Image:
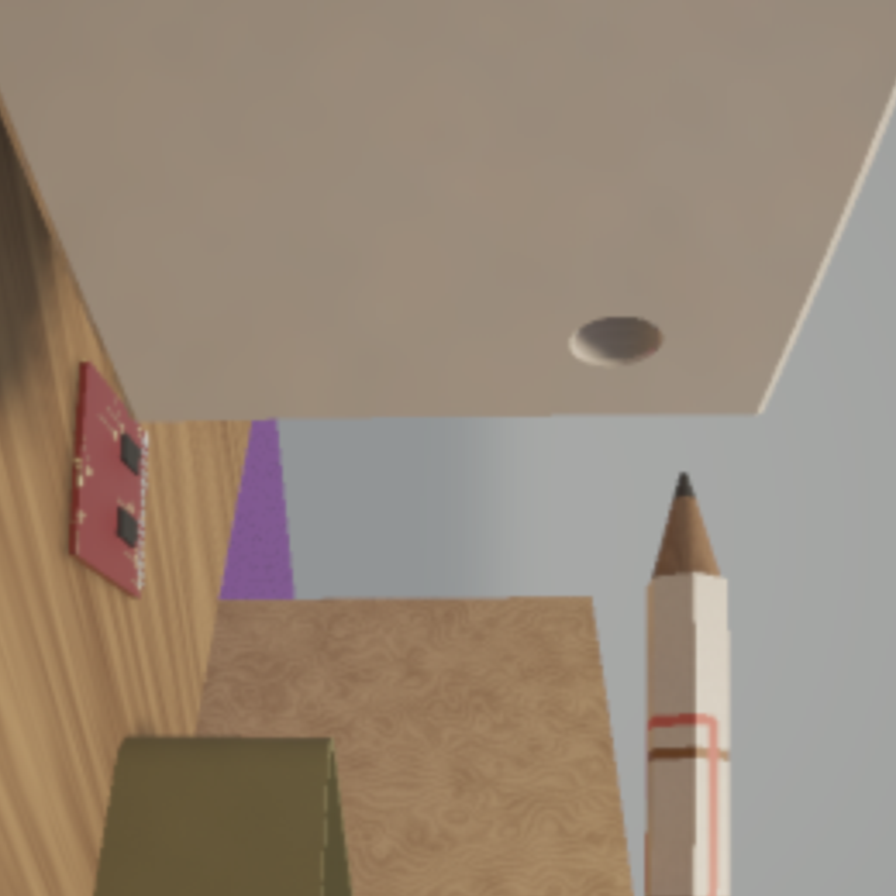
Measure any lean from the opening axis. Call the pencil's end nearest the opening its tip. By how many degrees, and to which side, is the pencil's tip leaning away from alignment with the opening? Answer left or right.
4 degrees, right
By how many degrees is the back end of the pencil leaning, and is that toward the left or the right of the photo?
4°, toward the left.
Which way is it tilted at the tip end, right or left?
right
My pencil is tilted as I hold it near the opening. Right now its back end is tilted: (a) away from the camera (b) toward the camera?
a
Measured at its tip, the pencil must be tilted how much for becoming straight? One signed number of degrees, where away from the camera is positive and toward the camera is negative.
+7°
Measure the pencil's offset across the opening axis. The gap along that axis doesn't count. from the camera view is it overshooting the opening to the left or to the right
to the right
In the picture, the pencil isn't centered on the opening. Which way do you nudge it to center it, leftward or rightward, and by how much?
Leftward, 5.5 mm
